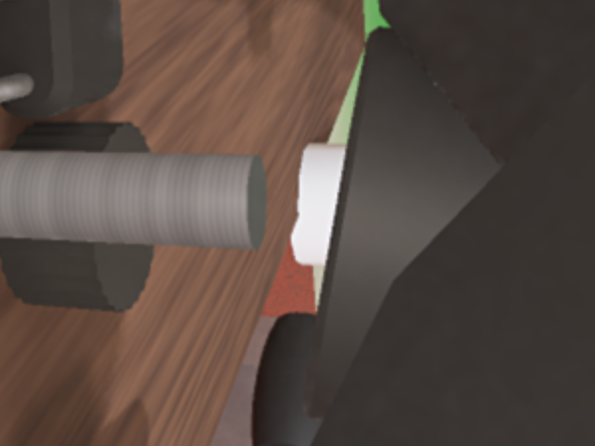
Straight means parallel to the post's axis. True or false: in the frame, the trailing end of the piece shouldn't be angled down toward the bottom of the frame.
True
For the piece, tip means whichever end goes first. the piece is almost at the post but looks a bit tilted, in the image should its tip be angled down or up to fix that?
its tip should be angled down.
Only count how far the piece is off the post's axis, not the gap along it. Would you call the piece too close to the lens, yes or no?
No
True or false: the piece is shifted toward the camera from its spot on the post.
False
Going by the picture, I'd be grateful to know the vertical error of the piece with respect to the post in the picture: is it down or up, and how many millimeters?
Down, 1.1 mm
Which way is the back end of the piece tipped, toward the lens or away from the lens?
Away from the lens
